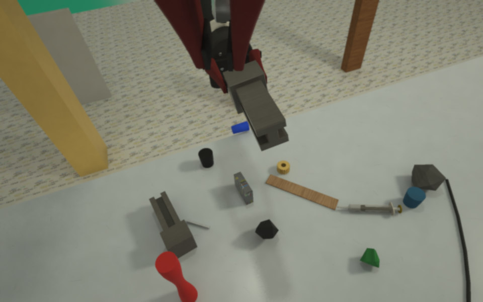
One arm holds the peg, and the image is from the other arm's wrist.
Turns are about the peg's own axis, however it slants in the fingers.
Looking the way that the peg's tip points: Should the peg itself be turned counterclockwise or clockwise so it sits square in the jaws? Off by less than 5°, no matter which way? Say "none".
counterclockwise
